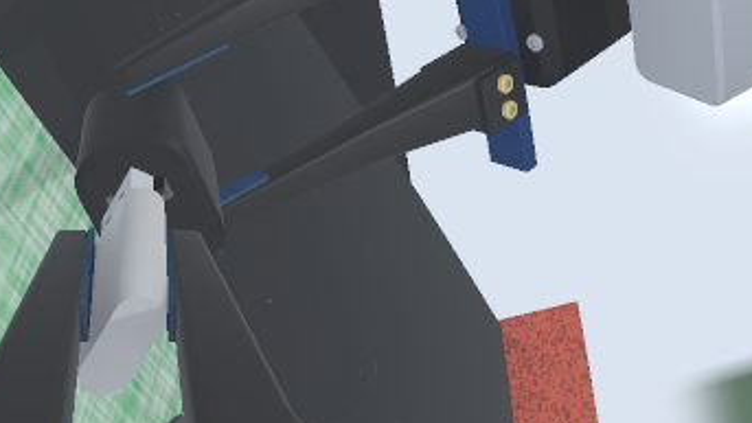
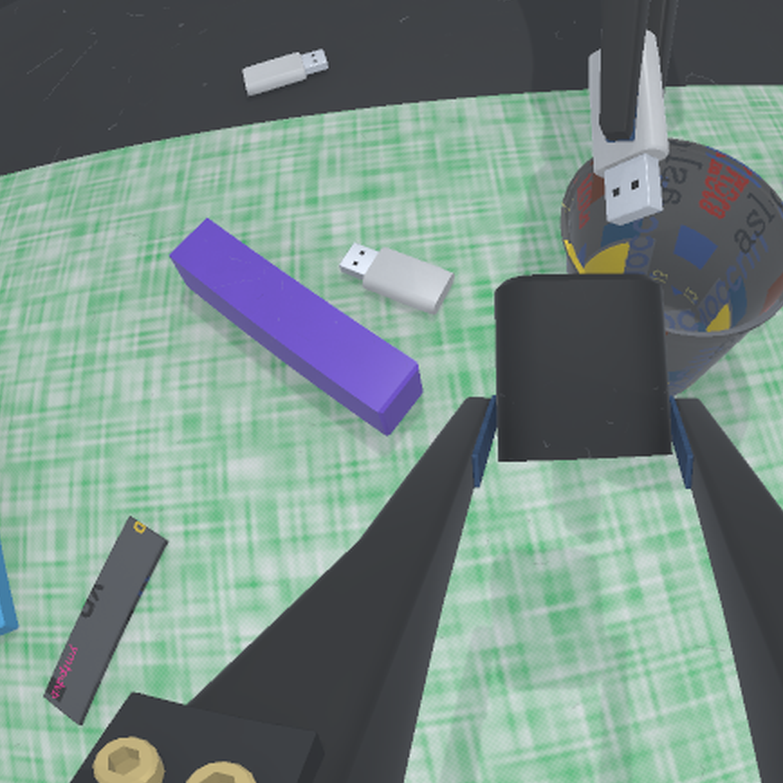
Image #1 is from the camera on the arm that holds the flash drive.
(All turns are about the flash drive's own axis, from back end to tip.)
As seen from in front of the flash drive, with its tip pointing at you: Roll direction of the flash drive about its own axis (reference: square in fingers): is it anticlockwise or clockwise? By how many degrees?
26° anticlockwise

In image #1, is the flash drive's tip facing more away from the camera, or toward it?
Away

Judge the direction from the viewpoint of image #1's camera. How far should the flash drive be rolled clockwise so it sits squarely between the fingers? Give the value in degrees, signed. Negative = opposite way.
-26

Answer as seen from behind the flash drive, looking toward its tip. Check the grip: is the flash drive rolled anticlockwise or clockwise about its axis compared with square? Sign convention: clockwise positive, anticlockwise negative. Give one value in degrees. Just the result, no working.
26
